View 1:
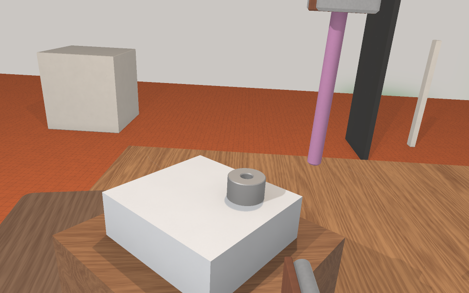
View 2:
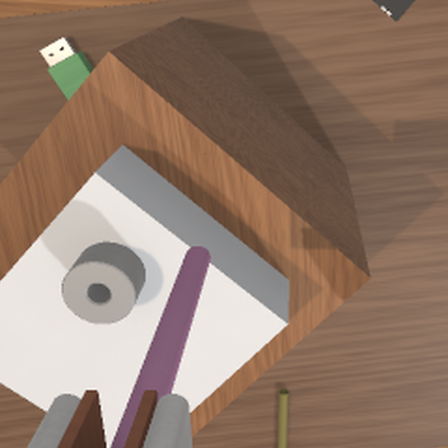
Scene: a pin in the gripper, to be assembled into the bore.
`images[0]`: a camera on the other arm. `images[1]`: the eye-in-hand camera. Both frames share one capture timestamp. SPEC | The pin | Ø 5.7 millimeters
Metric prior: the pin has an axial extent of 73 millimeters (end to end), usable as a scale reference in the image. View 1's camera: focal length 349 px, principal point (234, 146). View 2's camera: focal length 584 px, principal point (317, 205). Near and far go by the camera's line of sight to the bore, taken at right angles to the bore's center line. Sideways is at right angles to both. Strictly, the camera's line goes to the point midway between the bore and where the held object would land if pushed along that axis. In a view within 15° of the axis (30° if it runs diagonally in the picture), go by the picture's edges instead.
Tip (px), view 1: (313, 163)
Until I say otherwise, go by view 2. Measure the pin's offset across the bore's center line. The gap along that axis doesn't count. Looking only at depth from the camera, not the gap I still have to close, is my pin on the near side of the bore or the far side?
It's on the near side.
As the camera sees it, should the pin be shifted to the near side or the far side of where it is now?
the far side
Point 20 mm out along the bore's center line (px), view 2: (72, 337)
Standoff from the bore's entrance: 23 mm
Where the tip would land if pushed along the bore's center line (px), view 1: (307, 210)
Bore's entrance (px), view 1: (246, 175)
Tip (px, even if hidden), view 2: (198, 255)
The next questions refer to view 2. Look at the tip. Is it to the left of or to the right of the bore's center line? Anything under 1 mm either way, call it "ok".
Right
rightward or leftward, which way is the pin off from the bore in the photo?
rightward
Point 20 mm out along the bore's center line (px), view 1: (249, 140)
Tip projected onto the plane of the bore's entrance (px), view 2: (212, 215)
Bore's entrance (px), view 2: (98, 294)
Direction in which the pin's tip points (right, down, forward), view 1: [-0.07, 0.93, 0.37]
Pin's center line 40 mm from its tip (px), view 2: (161, 364)
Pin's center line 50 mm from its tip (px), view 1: (334, 39)
